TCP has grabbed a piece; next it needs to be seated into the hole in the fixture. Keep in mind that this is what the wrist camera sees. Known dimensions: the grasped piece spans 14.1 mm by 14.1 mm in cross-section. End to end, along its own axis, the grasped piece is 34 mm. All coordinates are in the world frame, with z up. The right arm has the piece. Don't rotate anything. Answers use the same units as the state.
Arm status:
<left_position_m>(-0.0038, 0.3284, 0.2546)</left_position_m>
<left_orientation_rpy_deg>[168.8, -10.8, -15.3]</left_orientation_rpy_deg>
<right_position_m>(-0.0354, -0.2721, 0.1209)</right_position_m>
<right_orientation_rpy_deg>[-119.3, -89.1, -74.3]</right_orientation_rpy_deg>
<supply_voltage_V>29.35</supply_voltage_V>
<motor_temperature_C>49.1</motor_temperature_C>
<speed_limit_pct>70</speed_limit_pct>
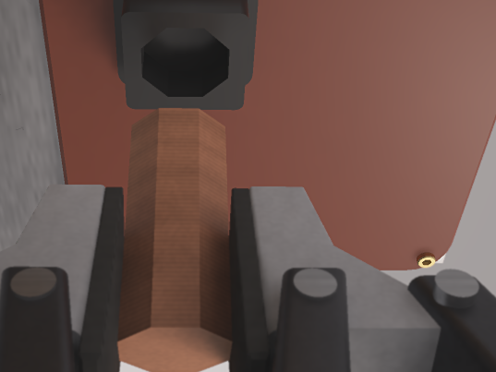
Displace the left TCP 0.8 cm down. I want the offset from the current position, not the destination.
(0.0000, 0.0000, -0.0080)
